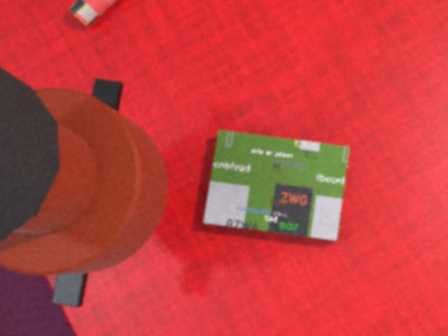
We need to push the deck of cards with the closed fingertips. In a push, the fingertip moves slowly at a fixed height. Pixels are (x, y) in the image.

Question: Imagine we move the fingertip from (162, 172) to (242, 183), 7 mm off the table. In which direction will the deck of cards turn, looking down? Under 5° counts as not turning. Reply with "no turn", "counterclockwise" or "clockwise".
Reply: no turn
